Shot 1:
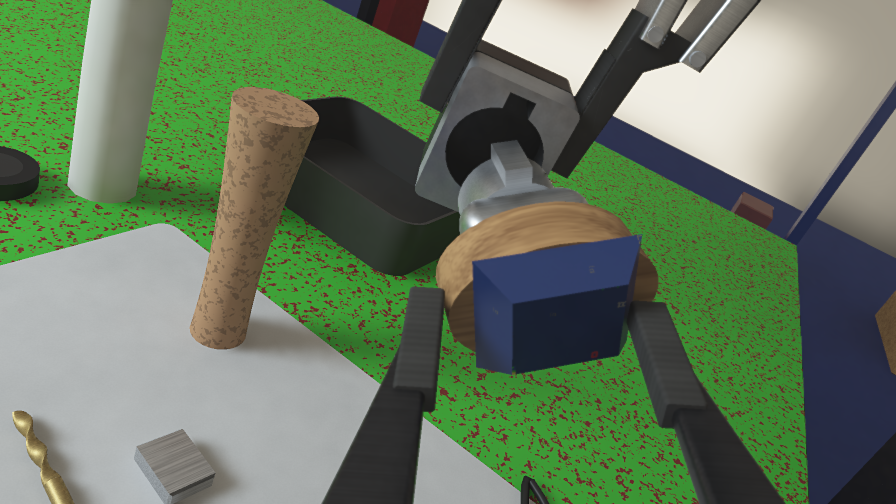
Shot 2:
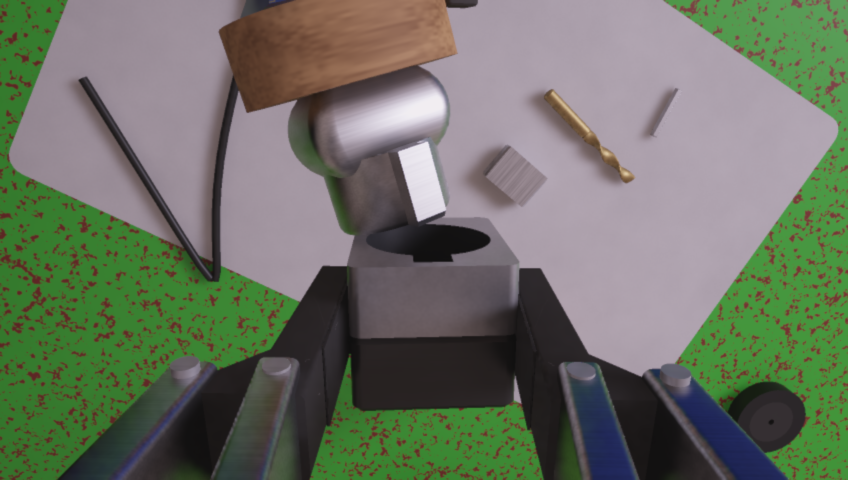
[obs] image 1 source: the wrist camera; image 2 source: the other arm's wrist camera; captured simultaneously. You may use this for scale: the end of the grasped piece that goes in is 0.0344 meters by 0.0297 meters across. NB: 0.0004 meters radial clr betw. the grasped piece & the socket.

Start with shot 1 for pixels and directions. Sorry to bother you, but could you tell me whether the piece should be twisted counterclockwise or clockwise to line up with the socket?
Clockwise
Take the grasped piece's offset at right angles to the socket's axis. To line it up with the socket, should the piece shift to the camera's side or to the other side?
the camera's side
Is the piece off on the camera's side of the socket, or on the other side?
the other side
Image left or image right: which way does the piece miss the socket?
Image right
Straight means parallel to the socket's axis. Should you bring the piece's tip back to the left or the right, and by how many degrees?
The right, 13.9°
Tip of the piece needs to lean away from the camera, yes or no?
Yes
